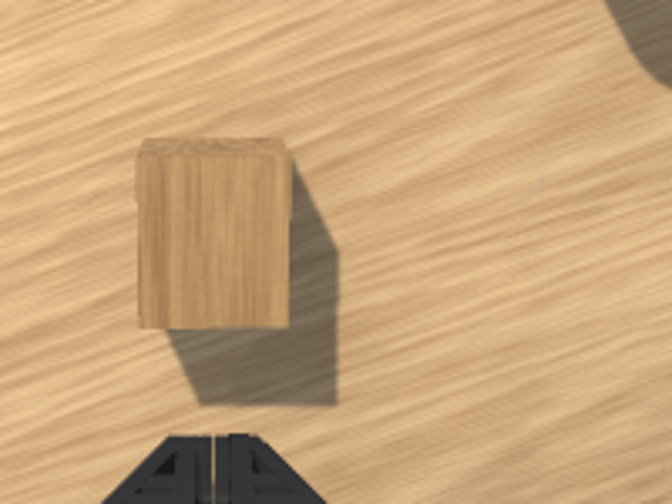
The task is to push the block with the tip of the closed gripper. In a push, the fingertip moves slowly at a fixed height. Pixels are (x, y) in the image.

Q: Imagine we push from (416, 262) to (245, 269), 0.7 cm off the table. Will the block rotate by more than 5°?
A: Yes.
